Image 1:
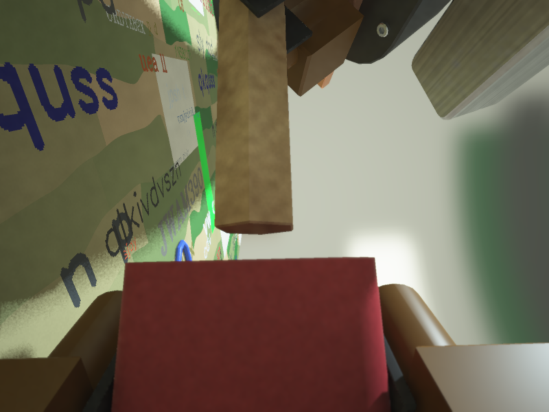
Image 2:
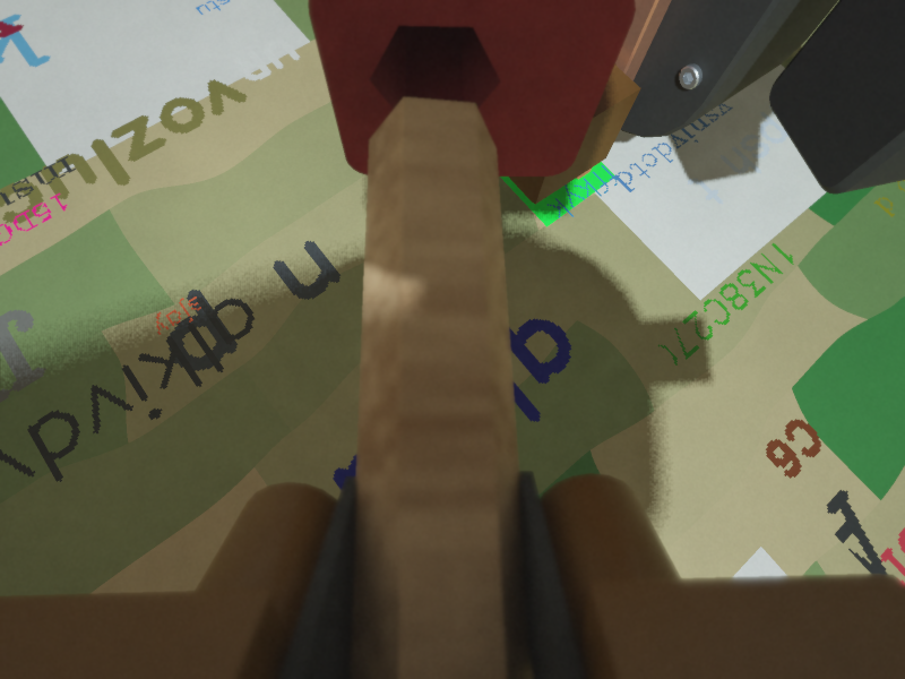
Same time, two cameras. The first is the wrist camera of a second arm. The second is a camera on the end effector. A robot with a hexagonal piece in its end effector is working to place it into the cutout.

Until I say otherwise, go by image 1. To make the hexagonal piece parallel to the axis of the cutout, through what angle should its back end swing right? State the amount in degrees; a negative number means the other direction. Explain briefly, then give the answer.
Tip at [256, 229]
50 mm back along its center line: [254, 50]
If it were straight, that would be at [254, 50]
The difference has a component of 0.0 px left
At about 3.61 px/mm, that's 0.0 / 3.61 = 0.0 mm
Its back end leans asin(0.0 / 50) = 0° that way
Final answer: 0

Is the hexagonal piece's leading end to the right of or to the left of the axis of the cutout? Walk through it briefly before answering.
Tip at [256, 229], cutout at [274, 263]
Gap along the axis ≈ 8.1 mm
Pushed straight in, it lands at [256, 264]
Its miss has a component of 18.2 px left
Scale that way ≈ 4.32 px/mm
Offset = 18.2 / 4.32 = 4.2 mm
Final answer: left

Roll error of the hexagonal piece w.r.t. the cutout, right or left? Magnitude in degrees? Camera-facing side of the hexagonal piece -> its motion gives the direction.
left, 5°
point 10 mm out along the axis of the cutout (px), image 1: [273, 221]
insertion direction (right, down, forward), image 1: [0.02, 0.97, -0.23]
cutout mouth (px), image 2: [435, 80]
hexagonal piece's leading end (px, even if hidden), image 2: [433, 142]
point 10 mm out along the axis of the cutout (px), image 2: [436, 132]
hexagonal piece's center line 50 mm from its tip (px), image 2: [439, 467]
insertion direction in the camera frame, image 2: [-0.03, -0.94, 0.33]
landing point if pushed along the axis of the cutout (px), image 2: [433, 102]
